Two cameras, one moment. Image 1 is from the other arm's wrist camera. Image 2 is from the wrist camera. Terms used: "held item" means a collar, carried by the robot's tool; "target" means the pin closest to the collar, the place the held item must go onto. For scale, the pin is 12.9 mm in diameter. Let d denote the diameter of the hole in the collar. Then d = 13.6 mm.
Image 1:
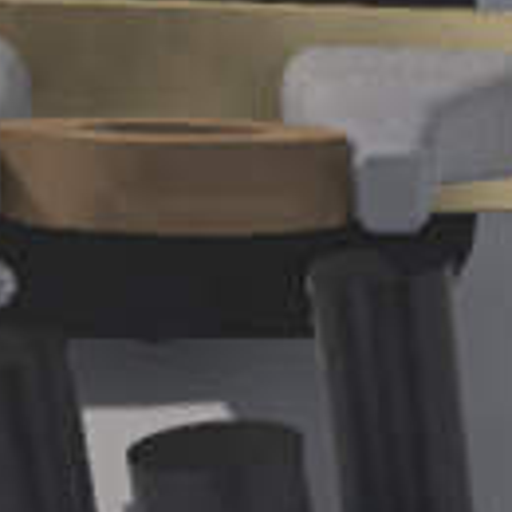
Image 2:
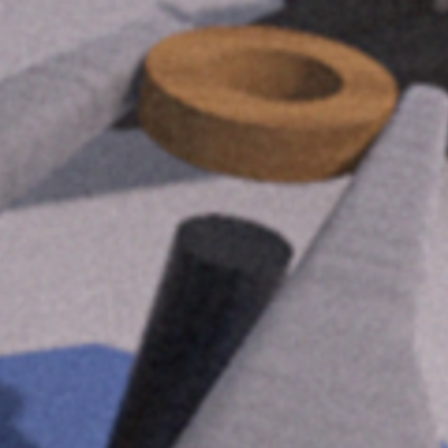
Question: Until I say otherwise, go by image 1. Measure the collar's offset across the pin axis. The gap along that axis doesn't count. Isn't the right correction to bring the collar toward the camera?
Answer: Yes
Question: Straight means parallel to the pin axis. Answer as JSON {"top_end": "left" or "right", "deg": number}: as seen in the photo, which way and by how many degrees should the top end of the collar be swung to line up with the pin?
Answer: {"top_end": "left", "deg": 5.7}
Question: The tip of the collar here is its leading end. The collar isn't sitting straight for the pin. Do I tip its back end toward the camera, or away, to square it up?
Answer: Toward
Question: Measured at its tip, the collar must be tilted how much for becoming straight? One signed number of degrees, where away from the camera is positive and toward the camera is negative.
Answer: +7.0°
